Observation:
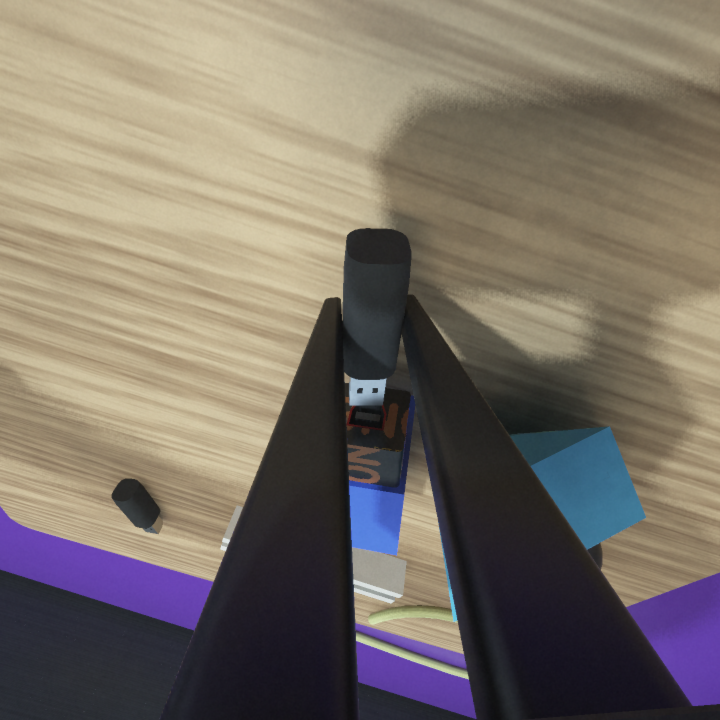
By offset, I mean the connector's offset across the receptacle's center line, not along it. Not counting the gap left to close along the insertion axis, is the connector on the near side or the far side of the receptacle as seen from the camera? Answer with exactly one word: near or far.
far
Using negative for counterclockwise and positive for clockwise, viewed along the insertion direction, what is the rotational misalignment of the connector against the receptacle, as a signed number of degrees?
-14°
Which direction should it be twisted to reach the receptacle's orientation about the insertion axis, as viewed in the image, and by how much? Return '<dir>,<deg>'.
clockwise,14
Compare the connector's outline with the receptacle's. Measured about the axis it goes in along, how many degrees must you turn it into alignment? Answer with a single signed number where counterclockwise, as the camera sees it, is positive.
-14 degrees
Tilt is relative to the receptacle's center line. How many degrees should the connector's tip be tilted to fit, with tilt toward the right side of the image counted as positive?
3°
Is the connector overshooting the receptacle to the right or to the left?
left
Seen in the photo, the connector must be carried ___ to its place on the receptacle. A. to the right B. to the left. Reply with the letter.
A
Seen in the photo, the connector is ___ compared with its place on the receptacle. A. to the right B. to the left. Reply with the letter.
B
